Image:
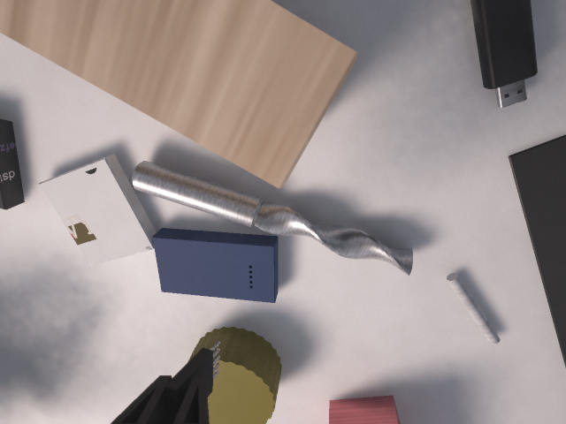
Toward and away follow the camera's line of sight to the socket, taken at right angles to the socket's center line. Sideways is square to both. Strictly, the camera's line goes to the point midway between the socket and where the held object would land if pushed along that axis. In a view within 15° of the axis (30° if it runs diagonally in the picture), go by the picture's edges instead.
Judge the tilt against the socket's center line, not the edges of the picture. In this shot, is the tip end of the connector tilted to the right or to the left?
It's tilted to the right.
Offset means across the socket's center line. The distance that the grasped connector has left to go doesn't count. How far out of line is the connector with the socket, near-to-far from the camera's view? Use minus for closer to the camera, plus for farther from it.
+1.7 mm
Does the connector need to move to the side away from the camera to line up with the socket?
No
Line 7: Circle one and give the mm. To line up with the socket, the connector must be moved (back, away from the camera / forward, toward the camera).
Forward, toward the camera, 1.7 mm
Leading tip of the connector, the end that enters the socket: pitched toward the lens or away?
Away
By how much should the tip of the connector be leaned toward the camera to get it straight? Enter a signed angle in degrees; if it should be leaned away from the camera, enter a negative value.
6°
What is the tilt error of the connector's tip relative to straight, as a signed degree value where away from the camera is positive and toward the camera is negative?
+6°
